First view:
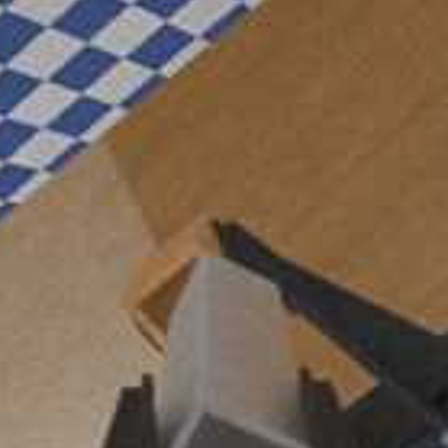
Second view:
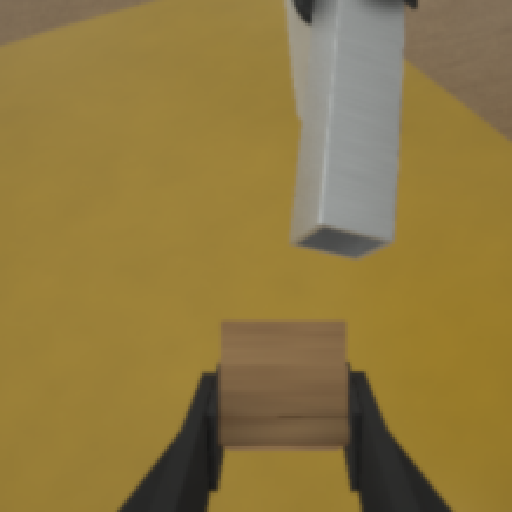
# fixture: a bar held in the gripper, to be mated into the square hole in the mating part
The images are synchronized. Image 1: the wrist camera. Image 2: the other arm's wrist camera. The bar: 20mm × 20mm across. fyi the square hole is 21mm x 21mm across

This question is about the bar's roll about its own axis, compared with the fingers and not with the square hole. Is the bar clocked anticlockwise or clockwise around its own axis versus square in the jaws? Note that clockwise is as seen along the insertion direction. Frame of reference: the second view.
Clockwise

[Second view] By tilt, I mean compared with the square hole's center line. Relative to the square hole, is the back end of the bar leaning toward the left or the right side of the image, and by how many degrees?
Toward the right side, 6 degrees

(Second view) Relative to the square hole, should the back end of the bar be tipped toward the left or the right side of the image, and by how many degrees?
Toward the left side, 6 degrees

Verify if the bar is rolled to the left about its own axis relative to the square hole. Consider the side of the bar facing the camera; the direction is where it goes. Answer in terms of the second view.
No

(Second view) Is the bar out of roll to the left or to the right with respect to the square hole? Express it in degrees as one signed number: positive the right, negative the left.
22
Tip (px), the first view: (223, 304)
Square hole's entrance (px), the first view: (192, 309)
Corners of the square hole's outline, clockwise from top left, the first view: (136, 305), (194, 256), (248, 314), (189, 361)
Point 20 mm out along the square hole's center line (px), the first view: (183, 338)
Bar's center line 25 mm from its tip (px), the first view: (224, 336)
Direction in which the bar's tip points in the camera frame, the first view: [0.02, -0.24, 0.97]
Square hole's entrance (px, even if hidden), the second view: (283, 332)
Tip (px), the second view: (340, 243)
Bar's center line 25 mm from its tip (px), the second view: (347, 150)
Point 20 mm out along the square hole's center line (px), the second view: (282, 251)
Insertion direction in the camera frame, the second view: [0.00, 0.97, -0.26]
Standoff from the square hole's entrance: 22.2 mm
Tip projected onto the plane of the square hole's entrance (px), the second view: (343, 332)
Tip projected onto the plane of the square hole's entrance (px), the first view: (230, 274)
